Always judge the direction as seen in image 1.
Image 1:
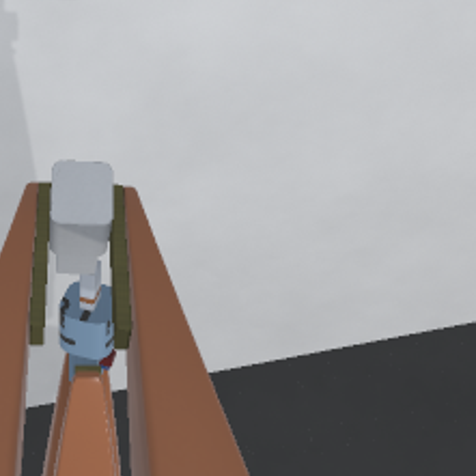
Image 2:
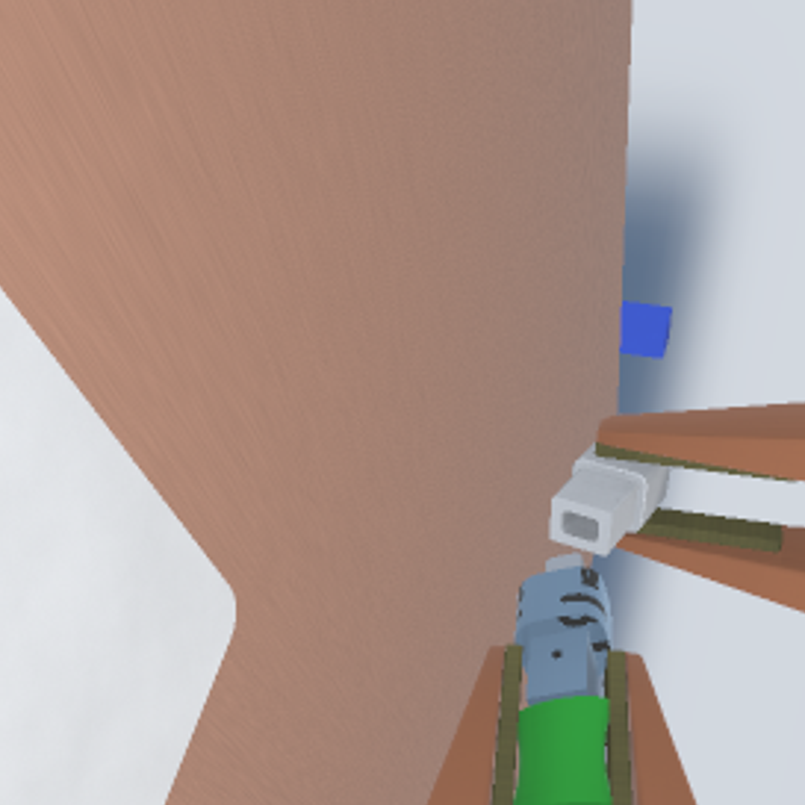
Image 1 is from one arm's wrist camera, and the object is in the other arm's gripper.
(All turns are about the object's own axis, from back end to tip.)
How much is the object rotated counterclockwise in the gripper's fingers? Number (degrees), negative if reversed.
-18
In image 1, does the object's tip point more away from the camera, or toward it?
Toward
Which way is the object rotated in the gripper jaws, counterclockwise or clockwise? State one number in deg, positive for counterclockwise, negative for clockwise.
-18
